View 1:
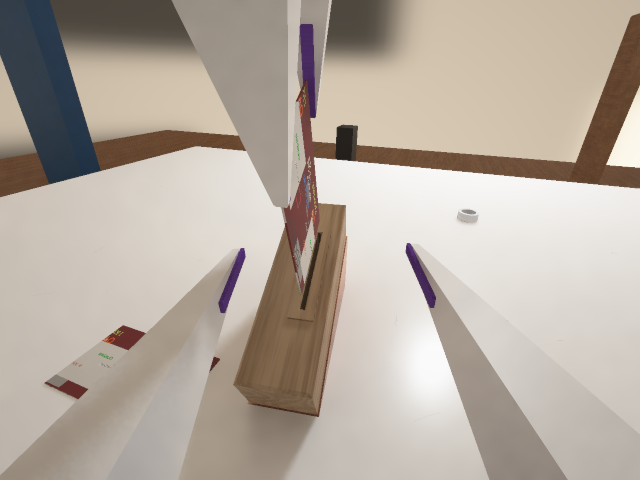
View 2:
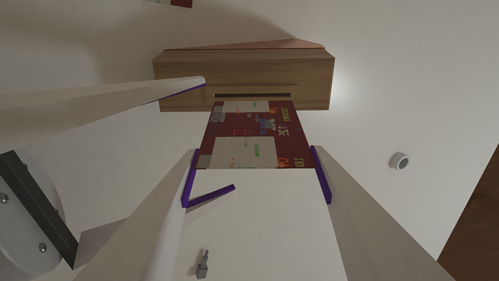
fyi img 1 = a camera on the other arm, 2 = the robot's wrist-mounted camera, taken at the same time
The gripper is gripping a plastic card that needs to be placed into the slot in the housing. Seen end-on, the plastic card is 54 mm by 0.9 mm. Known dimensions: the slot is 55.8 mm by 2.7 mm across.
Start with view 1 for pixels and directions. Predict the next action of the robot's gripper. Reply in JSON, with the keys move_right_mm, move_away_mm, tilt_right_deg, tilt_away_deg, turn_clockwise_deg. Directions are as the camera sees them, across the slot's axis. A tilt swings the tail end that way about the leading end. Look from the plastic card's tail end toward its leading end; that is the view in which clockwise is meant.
{"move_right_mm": -0.5, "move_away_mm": -0.6, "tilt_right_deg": 0, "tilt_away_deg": 0, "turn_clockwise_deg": 0}

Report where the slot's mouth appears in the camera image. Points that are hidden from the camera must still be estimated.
[311, 267]

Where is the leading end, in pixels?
[310, 254]

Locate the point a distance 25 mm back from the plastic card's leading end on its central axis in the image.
[306, 225]

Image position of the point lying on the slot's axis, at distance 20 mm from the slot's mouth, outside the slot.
[308, 246]

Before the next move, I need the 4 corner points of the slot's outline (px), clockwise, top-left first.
[317, 232], [321, 232], [304, 309], [299, 308]

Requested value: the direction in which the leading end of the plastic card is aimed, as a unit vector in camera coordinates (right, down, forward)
[0.06, 0.64, 0.77]

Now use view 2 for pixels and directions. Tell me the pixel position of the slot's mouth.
[252, 95]

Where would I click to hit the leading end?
[253, 101]

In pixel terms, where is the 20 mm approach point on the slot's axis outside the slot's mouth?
[252, 105]

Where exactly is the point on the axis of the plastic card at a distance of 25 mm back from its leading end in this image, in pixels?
[253, 115]

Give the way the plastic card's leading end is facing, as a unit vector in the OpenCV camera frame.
[0.00, -0.46, 0.89]

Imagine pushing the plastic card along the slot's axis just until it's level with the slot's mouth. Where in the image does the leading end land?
[253, 95]

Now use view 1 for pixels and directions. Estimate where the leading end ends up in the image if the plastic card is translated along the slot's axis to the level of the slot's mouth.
[312, 266]
